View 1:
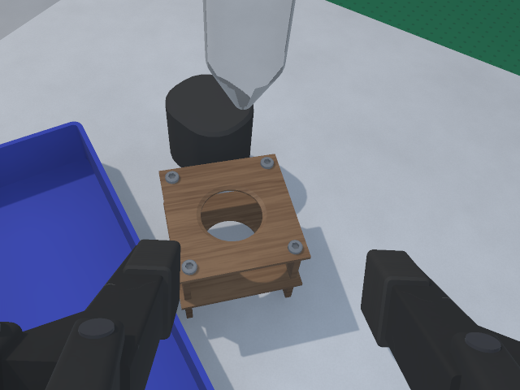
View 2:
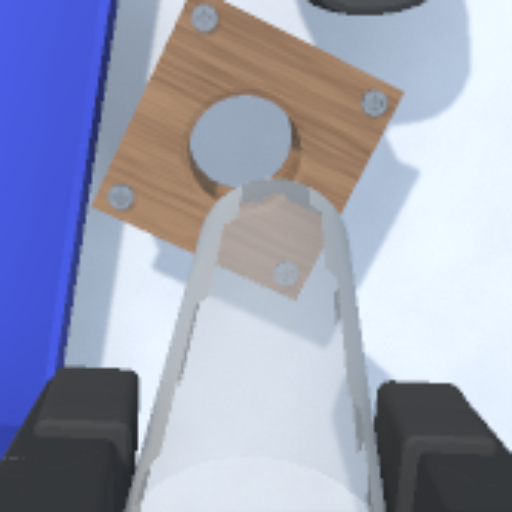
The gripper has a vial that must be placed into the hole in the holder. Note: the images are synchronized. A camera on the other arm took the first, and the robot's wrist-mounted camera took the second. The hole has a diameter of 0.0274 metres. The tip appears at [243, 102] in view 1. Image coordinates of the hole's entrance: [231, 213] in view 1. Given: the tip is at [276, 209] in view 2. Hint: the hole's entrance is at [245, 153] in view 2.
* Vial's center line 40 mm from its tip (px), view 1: [248, 9]
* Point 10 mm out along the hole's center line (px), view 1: [232, 200]
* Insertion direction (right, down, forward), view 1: [-0.07, 0.59, 0.80]
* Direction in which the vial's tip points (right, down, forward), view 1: [-0.07, 0.47, 0.88]
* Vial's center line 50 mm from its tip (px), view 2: [268, 323]
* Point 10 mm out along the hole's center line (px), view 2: [247, 159]
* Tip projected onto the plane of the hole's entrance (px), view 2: [255, 153]
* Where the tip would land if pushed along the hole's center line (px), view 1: [236, 210]

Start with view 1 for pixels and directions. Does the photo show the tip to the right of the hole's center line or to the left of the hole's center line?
Right

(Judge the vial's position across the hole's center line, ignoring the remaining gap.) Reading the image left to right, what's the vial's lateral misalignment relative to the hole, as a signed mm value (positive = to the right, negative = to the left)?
+2.0 mm

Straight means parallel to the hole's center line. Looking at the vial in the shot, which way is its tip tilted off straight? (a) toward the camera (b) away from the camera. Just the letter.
b

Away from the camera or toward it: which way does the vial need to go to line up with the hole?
toward

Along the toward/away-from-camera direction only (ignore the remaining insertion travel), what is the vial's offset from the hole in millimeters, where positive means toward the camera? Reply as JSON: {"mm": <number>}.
{"mm": -1.6}
